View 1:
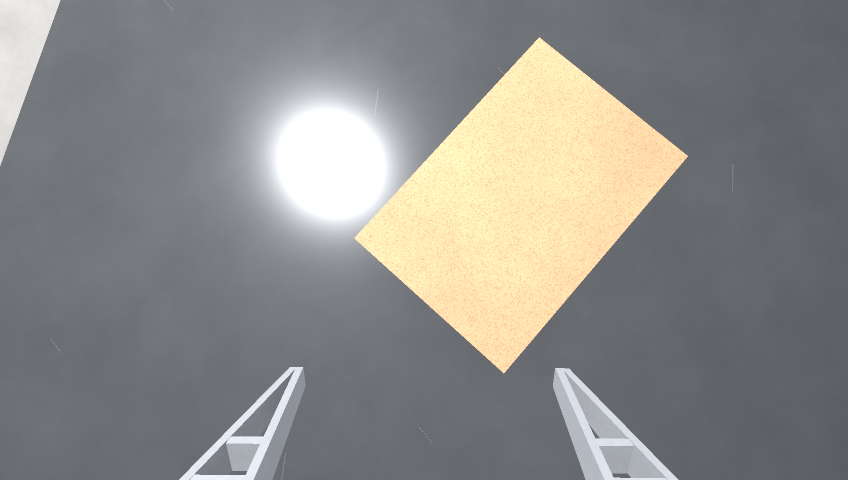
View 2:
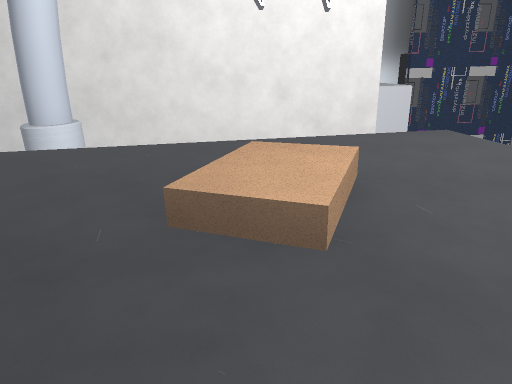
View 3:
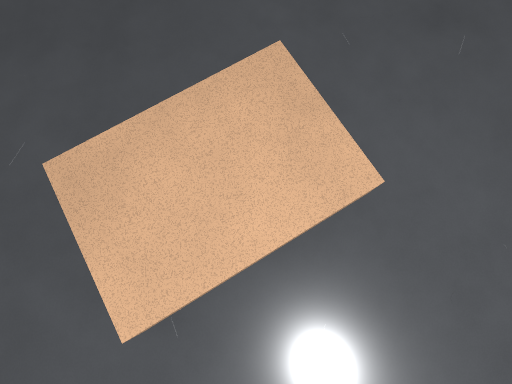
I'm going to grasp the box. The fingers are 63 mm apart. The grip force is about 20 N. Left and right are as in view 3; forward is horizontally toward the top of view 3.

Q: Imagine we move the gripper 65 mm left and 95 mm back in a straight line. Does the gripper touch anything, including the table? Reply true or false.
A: false
